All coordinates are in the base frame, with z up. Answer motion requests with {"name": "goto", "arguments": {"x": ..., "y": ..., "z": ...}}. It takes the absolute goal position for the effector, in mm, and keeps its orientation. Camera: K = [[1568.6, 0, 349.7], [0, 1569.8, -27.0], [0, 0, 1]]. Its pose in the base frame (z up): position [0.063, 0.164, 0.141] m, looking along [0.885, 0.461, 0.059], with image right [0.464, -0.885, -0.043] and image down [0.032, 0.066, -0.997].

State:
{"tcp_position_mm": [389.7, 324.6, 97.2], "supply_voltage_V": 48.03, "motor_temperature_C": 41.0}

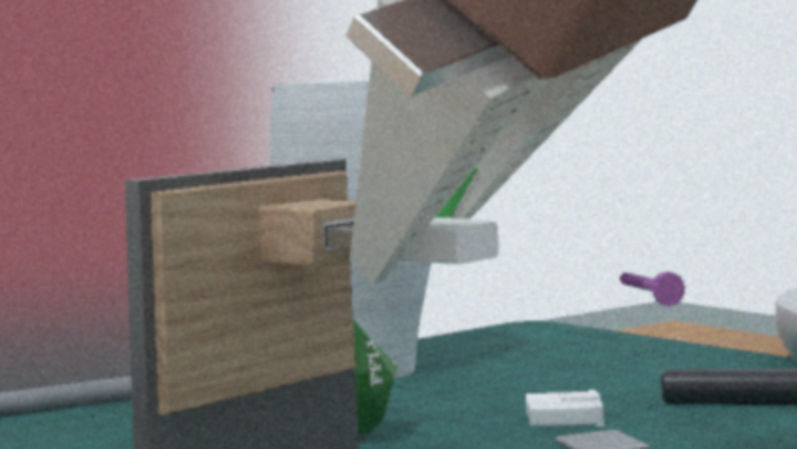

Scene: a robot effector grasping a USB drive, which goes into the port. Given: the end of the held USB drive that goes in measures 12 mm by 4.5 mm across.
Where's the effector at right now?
[389.7, 324.6, 97.2]
